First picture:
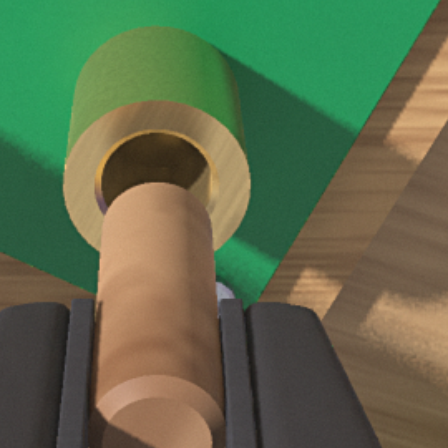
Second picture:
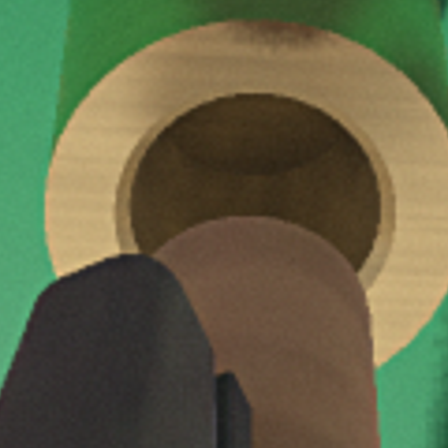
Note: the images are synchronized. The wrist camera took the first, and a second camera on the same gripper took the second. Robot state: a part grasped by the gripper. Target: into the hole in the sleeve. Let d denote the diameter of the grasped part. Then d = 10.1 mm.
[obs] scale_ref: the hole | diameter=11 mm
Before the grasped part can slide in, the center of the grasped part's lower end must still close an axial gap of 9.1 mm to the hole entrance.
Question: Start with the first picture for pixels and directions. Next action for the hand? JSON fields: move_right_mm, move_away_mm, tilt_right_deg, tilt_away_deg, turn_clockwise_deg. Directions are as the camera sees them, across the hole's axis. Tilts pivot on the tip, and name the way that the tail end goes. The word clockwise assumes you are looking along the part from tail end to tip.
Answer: {"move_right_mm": 0.0, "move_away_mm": 0.4, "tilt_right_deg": 0, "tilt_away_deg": 0, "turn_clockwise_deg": 0}
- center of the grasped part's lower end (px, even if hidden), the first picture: (157,226)
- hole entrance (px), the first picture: (156,186)
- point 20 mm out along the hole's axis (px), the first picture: (157,290)
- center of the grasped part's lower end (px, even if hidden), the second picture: (247,315)
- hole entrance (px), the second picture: (255,214)
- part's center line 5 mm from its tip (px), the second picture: (247,374)
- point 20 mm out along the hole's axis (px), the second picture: (256,444)
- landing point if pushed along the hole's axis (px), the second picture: (247,218)
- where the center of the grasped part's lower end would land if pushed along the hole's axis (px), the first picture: (156,183)
